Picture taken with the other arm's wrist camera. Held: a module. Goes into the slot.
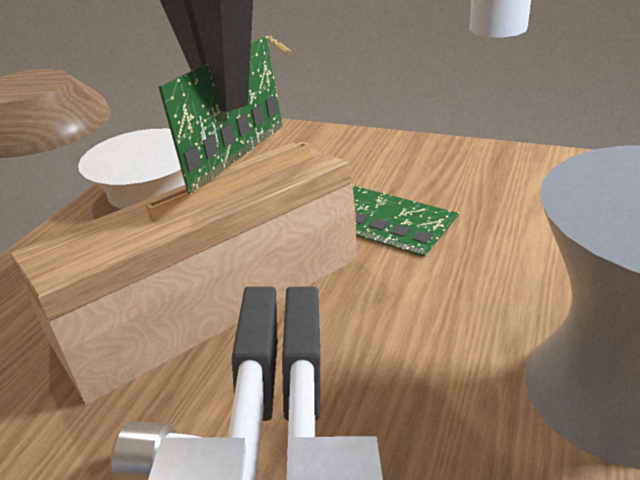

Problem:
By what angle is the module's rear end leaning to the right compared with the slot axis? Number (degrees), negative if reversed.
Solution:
0
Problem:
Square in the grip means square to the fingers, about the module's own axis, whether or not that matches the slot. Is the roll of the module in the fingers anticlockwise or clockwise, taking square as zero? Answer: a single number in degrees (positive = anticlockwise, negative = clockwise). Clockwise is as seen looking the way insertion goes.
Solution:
+26
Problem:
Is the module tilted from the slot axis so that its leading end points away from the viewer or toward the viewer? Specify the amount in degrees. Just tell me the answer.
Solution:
0°
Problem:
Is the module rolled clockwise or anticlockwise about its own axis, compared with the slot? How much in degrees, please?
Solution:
Anticlockwise, 26°
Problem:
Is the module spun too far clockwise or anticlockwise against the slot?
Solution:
anticlockwise
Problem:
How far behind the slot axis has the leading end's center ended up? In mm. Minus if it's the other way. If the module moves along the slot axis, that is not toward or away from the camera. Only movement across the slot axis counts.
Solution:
+6.8
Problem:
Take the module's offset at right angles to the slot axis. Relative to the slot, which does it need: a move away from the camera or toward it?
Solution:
toward
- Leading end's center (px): [240, 157]
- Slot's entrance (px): [232, 172]
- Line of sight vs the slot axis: 69°
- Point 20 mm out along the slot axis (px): [223, 133]
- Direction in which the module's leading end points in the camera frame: [0.14, 0.86, 0.49]
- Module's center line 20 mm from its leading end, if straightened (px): [231, 118]
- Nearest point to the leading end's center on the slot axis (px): [230, 164]
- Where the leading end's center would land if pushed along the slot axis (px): [241, 165]
